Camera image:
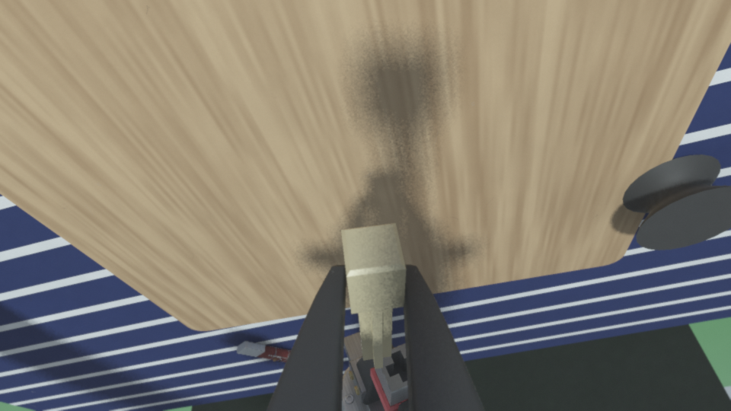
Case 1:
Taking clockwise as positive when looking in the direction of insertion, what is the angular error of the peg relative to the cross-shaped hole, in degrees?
14.7°
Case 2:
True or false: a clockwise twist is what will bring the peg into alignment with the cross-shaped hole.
False
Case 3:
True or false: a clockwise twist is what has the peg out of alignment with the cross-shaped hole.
True
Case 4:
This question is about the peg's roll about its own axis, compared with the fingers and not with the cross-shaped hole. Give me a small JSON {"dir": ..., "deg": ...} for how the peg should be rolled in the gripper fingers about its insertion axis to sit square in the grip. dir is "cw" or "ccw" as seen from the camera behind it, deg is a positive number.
{"dir": "cw", "deg": 7.8}
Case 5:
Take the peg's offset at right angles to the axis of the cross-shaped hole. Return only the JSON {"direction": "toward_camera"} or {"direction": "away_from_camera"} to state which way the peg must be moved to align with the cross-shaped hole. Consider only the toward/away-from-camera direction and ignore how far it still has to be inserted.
{"direction": "away_from_camera"}
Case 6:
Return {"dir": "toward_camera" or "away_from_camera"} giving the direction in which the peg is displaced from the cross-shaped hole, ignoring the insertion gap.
{"dir": "toward_camera"}
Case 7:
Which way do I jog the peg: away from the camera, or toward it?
away
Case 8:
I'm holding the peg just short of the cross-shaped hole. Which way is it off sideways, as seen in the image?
Left.
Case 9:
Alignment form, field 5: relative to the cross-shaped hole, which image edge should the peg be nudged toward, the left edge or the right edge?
Right edge
